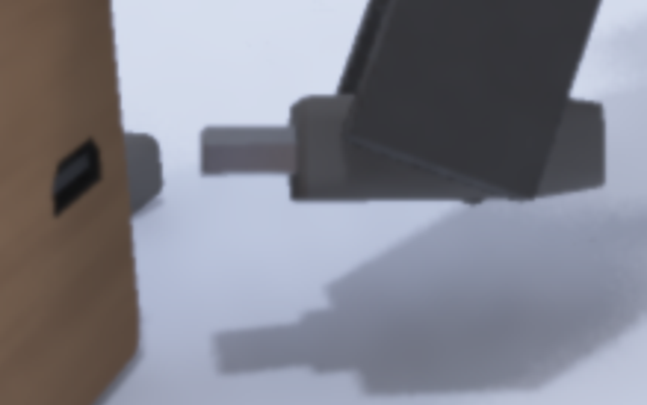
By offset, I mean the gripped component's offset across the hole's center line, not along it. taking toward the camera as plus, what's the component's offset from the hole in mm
-8 mm
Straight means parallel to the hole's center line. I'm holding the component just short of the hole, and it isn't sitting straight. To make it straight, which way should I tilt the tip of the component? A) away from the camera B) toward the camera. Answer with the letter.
A
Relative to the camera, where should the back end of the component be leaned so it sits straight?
Toward the camera
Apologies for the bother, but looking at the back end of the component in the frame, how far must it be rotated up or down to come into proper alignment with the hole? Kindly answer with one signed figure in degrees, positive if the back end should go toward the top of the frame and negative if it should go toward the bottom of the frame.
+2°
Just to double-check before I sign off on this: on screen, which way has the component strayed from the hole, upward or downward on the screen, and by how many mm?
Upward, 2 mm
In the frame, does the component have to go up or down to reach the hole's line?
It has to go down in the frame.
